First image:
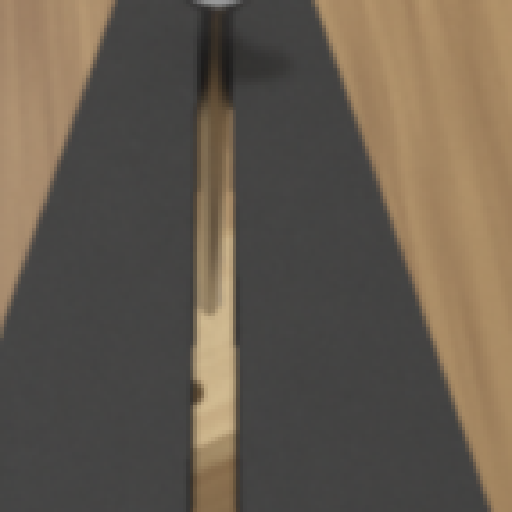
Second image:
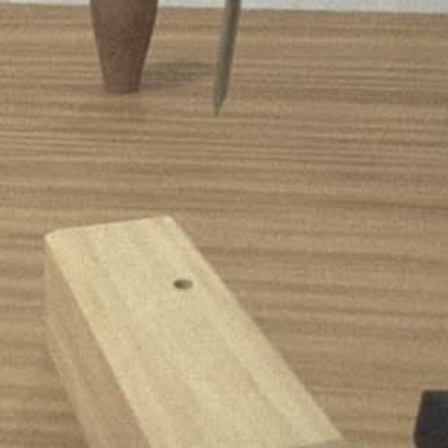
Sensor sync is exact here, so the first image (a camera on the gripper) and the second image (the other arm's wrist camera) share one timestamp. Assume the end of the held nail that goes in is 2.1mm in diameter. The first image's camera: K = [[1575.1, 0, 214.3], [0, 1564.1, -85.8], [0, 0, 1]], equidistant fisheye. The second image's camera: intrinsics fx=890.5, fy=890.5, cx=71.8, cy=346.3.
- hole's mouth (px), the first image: [189, 392]
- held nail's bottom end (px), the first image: [208, 315]
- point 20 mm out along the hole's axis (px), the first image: [186, 318]
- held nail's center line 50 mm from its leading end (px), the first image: [216, 29]
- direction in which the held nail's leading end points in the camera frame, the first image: [-0.01, 0.57, 0.82]
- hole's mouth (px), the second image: [183, 284]
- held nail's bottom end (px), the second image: [215, 116]
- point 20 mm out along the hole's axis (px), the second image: [193, 162]
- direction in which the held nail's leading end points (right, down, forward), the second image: [-0.06, 0.82, 0.58]
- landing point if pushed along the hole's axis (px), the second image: [199, 279]
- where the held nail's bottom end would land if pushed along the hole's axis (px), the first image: [209, 413]
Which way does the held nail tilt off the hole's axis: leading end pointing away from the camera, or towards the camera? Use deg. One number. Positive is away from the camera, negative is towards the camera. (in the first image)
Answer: 3
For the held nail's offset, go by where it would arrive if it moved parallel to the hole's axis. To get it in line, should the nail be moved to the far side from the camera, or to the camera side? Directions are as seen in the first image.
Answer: To the far side from the camera, 2.4 mm.
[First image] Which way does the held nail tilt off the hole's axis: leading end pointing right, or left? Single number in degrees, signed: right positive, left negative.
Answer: -1
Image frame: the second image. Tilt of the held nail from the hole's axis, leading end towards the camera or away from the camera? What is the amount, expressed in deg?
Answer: towards, 1 deg
